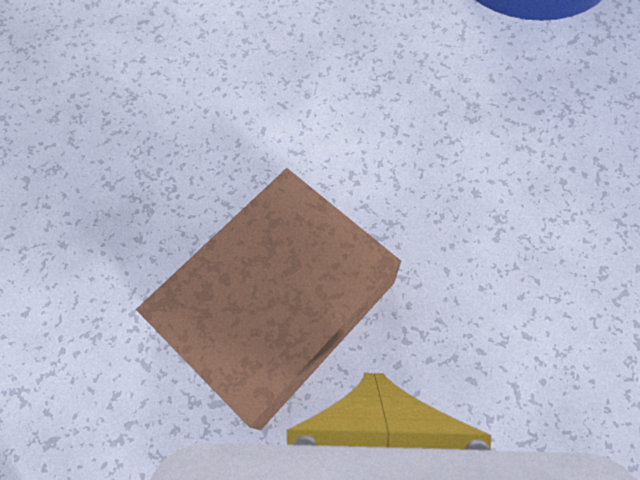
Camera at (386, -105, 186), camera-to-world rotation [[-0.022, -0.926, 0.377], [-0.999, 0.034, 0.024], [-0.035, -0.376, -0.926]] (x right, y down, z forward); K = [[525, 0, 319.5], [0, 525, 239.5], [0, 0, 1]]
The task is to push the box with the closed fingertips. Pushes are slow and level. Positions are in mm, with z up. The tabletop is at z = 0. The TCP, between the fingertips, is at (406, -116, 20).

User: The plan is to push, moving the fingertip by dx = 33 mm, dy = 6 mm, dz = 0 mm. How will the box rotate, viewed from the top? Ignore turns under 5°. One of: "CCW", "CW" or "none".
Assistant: CCW
